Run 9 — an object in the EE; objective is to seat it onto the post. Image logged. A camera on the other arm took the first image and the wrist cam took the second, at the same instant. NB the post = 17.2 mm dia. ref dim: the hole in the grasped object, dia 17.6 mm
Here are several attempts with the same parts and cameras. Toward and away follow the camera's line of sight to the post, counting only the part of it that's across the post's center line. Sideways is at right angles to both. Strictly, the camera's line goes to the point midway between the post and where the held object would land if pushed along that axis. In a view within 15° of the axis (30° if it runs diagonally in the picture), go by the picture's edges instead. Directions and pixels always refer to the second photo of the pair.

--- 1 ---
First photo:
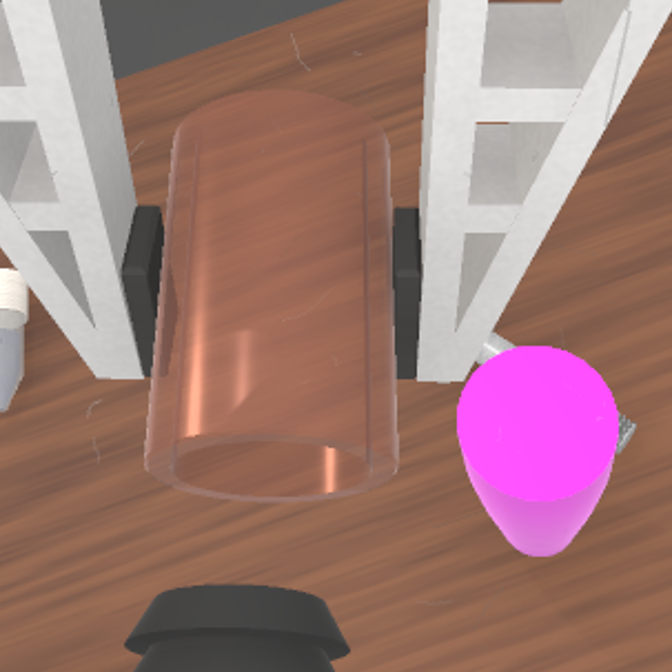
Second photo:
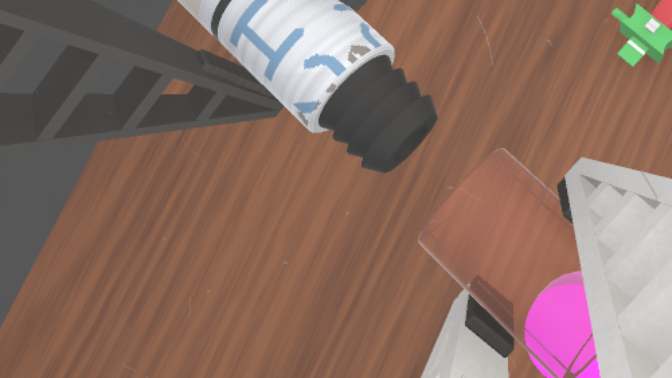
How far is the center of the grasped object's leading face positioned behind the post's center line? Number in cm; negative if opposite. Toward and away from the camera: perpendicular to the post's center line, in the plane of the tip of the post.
+0.5

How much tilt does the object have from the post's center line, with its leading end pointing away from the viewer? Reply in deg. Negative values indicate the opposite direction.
+2

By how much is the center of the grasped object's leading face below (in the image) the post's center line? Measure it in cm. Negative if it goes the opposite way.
0.0

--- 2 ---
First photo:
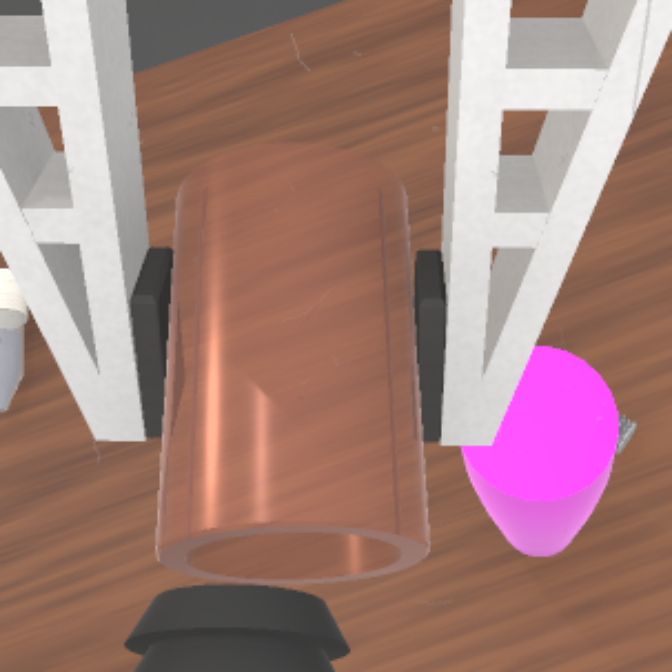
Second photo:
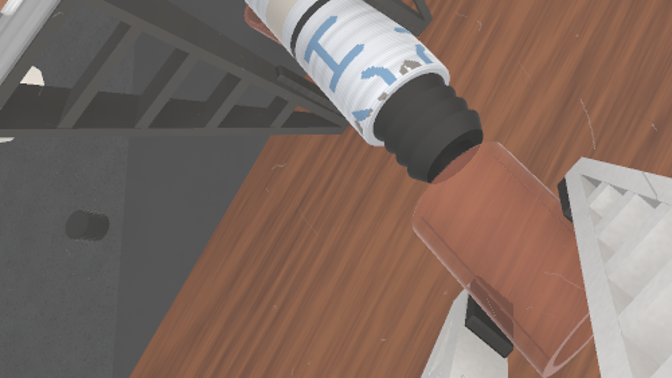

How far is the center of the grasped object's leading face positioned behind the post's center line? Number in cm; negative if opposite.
+0.2

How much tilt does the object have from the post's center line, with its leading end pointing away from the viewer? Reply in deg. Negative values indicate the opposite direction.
+2

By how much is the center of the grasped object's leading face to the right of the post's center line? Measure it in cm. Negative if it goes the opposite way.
-0.3

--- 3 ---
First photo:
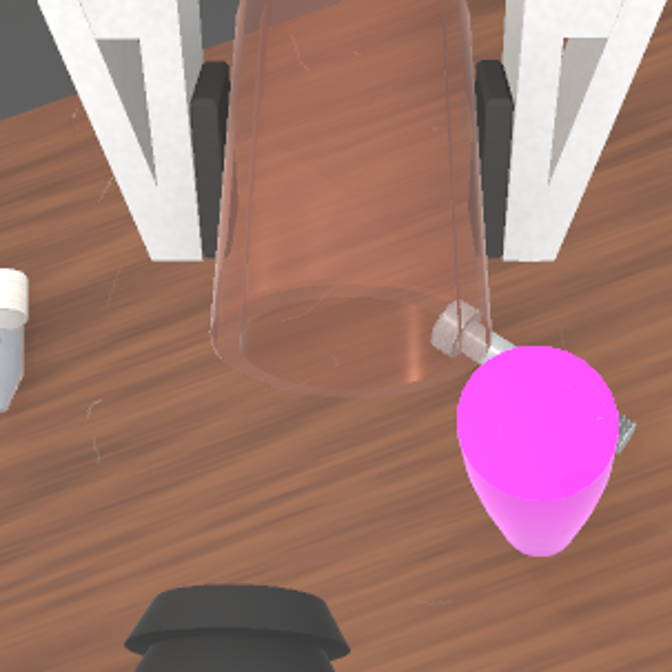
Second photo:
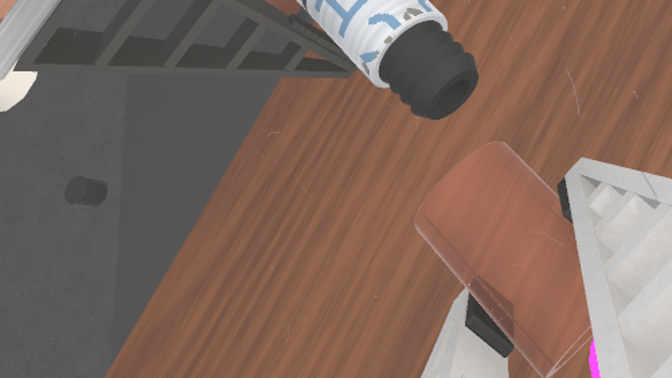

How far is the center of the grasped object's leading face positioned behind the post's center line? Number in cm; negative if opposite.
-0.7

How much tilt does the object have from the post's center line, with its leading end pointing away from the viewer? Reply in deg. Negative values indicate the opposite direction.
0

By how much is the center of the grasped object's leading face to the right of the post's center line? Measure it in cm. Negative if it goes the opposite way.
-1.1
